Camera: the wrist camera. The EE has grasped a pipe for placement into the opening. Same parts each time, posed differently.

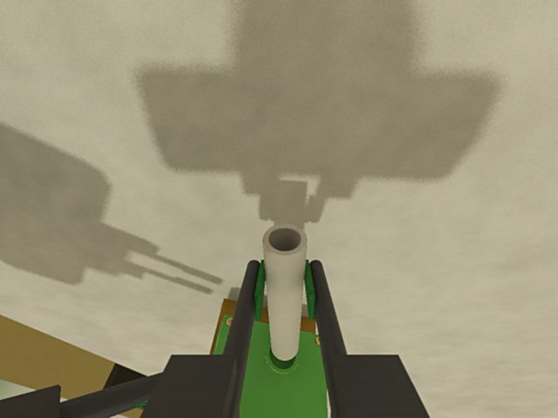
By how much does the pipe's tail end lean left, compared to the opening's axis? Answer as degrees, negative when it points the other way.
18

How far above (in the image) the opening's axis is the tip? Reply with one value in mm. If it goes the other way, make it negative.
2
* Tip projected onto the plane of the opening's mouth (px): [280, 351]

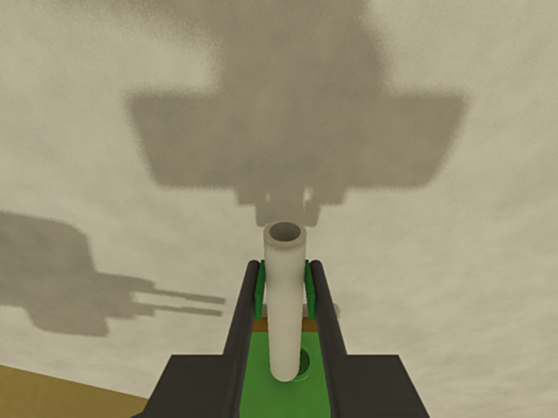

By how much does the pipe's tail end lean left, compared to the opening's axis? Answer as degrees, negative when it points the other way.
0

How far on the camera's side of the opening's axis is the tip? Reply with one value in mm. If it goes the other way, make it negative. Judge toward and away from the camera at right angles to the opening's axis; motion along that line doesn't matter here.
6
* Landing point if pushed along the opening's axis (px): [284, 368]
